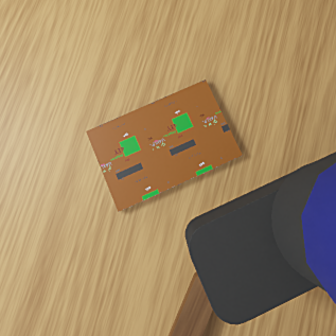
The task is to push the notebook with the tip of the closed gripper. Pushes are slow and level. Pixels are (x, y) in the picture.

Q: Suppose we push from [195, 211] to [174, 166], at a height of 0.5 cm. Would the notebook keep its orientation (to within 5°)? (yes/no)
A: yes
